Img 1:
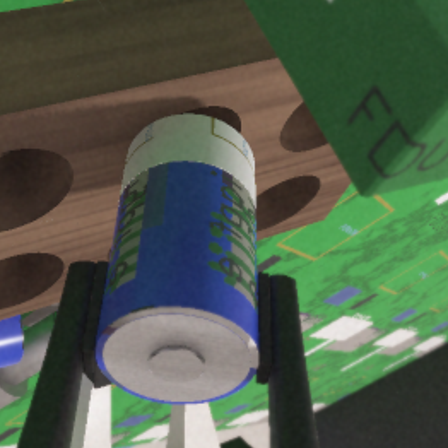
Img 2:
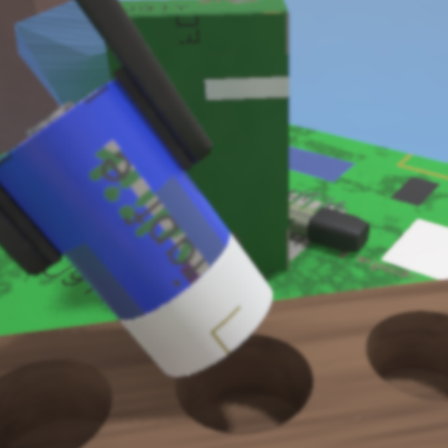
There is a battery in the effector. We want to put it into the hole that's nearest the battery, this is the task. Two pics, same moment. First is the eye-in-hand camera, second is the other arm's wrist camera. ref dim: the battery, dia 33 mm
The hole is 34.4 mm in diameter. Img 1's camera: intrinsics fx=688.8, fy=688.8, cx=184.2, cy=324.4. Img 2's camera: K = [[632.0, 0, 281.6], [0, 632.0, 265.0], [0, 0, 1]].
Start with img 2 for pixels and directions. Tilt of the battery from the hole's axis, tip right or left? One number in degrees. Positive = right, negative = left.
31
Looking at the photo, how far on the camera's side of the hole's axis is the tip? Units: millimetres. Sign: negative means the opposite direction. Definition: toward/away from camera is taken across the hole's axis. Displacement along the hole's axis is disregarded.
-7.7
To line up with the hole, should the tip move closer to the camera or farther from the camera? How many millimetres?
Closer, 7.7 mm
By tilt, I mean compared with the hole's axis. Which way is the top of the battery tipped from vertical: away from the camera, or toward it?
away
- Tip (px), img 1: (190, 168)
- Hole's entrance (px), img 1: (184, 150)
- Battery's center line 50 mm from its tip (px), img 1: (179, 319)
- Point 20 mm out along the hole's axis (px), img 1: (215, 210)
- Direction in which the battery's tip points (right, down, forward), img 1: [0.05, -0.78, 0.63]
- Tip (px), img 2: (217, 328)
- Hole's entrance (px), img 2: (244, 379)
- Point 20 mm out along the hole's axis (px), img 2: (241, 318)
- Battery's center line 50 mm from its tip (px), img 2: (86, 163)
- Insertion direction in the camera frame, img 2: [0.01, 0.82, 0.58]
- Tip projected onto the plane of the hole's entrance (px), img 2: (220, 360)
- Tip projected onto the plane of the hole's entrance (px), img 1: (173, 135)
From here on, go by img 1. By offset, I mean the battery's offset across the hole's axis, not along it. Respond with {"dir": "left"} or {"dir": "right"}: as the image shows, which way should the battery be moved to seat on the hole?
{"dir": "right"}
